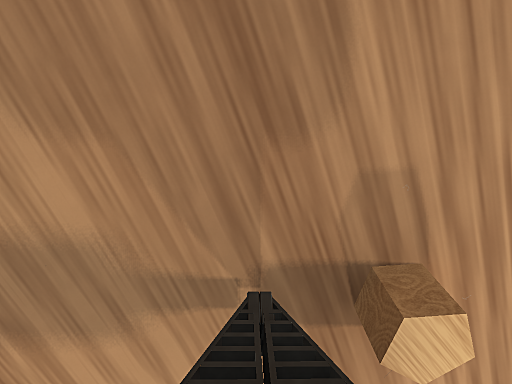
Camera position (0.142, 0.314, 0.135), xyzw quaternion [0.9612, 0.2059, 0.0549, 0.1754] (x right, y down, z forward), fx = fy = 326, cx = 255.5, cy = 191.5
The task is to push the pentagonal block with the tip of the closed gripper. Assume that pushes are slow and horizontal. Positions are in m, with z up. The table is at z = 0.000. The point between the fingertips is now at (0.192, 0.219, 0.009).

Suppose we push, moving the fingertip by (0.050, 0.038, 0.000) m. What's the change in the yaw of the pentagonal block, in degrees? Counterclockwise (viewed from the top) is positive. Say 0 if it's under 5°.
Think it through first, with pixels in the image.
The push goes from (258, 306) to (389, 279).
In the image, it goes mostly right.
The center of mass is at (409, 318). Projected to the push's height, it's at (401, 305).
The push's line passes above the center of mass.
Pushing right, above the center of mass, turns it clockwise.
Answer: -14
